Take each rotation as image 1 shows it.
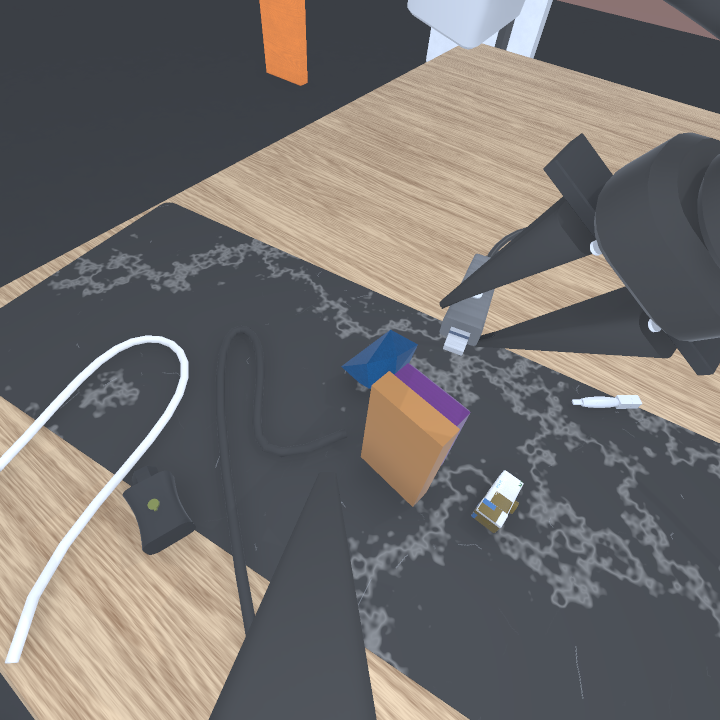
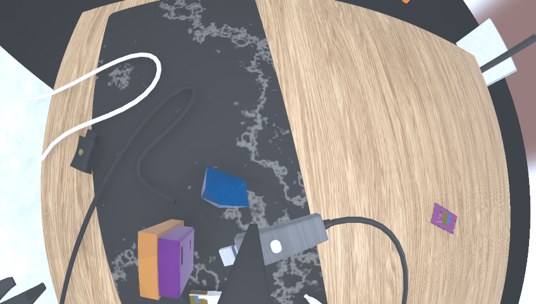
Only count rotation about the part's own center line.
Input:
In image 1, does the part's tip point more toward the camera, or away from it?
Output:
toward
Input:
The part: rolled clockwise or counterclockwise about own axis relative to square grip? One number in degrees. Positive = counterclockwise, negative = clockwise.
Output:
30
